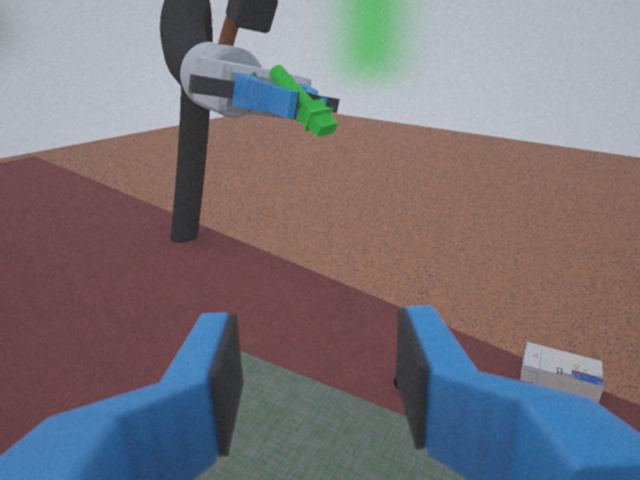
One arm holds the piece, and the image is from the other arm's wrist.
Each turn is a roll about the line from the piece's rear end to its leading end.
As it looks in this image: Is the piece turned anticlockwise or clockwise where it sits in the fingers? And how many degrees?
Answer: anticlockwise, 10°
